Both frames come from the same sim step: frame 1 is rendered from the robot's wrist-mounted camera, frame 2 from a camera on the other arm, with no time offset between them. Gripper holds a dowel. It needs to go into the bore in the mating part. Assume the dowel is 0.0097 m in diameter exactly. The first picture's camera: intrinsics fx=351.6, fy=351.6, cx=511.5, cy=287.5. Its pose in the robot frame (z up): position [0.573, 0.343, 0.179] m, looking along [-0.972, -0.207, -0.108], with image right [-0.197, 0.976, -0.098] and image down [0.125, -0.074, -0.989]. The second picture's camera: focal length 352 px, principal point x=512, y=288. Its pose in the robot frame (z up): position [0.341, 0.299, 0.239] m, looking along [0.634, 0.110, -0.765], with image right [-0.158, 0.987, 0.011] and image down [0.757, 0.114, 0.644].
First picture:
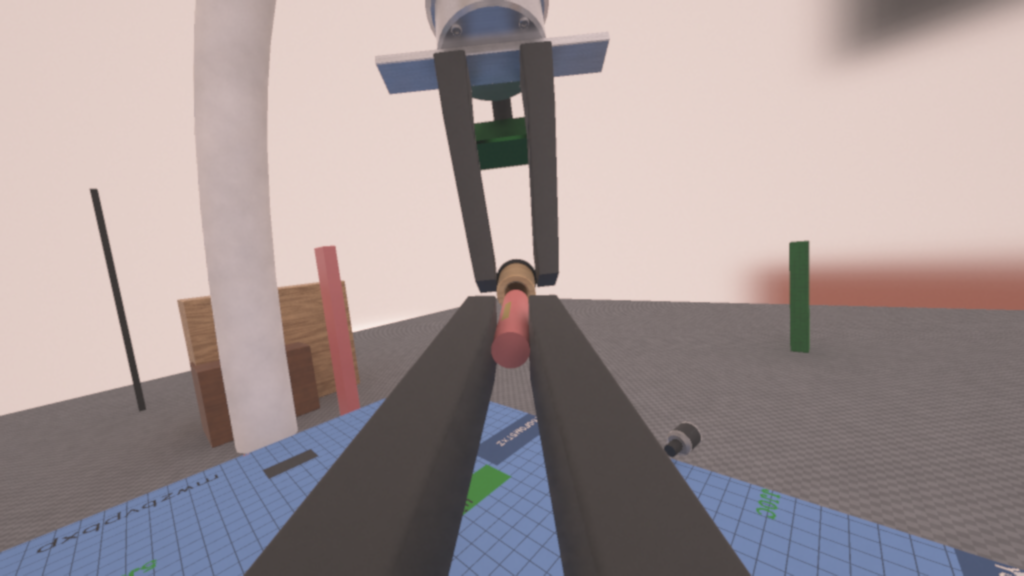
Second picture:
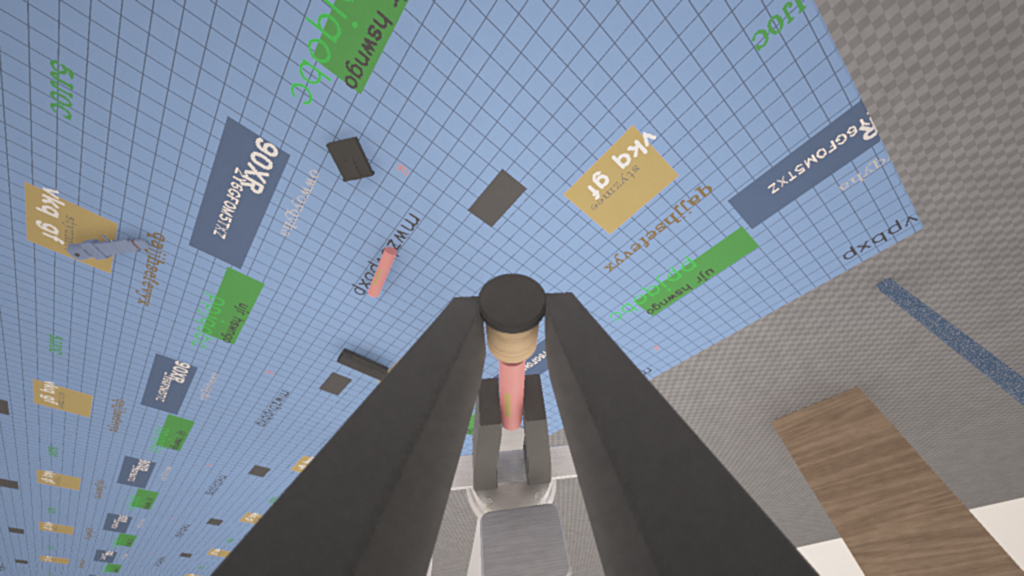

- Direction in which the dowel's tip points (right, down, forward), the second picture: [0.01, -0.71, -0.70]
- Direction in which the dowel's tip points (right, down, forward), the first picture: [0.04, -0.19, 0.98]
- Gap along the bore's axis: 10 mm
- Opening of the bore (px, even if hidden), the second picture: x=512, y=341

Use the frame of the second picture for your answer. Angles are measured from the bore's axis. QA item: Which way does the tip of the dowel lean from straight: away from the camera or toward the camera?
The tip leans 6.8° away from the camera.

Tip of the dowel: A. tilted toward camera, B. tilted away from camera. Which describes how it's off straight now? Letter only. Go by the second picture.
B
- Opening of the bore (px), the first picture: x=516, y=294
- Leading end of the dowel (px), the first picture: x=515, y=301
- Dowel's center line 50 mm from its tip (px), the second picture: x=511, y=418
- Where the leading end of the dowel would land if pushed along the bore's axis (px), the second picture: x=512, y=341
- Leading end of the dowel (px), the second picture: x=512, y=355
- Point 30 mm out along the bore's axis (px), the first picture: x=515, y=322
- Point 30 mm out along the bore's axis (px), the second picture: x=511, y=378

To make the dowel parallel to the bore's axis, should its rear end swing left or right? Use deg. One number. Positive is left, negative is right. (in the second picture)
-0.1
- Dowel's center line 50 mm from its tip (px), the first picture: x=510, y=347
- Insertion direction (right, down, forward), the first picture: [0.02, -0.31, 0.95]
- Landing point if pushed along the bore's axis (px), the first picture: x=516, y=293

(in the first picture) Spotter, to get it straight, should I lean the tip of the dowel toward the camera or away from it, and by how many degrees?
Toward the camera, 6.7°

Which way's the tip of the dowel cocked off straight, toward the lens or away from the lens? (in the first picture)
Away
